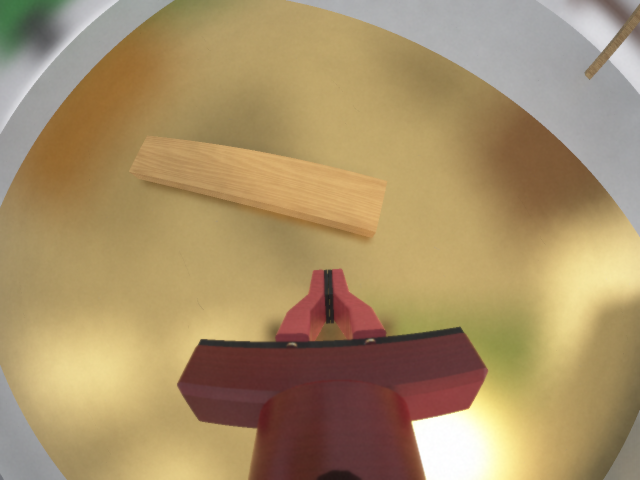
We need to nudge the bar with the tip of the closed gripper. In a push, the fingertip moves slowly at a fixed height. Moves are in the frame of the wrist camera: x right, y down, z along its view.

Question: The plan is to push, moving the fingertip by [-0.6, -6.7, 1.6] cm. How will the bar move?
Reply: It slides, and turns counterclockwise by about 10° (seen from above).

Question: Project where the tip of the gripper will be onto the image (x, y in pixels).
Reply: [319, 189]

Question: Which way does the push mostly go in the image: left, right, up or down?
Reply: up

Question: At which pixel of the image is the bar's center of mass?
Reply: [238, 175]

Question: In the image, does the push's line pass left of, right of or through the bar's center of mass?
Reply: Right of it

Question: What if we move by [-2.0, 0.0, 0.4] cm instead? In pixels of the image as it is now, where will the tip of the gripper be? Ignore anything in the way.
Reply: [299, 282]

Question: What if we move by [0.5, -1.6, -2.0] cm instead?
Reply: [338, 262]

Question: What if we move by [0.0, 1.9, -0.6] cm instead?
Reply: [328, 313]

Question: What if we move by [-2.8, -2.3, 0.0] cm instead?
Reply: [287, 250]

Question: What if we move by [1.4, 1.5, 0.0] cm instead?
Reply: [348, 304]
